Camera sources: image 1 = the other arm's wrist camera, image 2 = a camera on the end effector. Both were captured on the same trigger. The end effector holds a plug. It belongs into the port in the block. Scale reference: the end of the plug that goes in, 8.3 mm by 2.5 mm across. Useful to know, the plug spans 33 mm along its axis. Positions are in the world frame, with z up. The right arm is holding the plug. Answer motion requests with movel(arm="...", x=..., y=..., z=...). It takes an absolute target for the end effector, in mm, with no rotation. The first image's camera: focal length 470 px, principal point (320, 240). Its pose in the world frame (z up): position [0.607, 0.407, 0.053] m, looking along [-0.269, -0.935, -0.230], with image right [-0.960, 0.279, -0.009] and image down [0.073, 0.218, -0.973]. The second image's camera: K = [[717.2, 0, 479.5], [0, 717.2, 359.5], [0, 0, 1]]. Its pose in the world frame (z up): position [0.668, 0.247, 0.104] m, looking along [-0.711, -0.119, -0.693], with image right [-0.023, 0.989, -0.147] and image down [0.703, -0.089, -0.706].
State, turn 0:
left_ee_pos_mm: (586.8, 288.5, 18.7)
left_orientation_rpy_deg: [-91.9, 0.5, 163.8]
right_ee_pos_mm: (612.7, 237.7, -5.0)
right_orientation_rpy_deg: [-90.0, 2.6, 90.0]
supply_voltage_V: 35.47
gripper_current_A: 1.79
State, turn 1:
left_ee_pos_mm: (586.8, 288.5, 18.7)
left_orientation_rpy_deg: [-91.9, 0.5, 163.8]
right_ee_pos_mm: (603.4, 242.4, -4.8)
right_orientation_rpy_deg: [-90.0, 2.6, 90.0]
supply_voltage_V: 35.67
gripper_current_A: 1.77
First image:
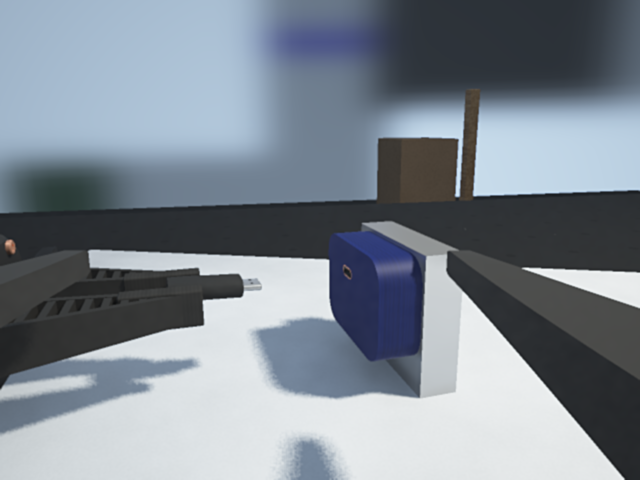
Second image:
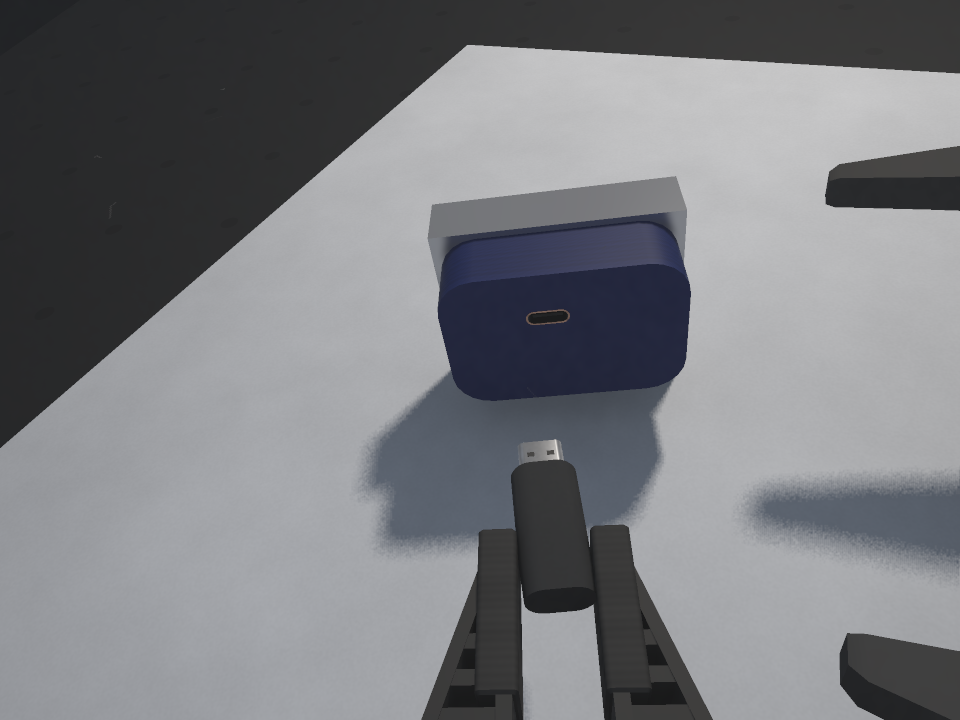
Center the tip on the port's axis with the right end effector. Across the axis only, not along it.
movel(arm="right", x=603.4, y=245.7, z=-2.4)
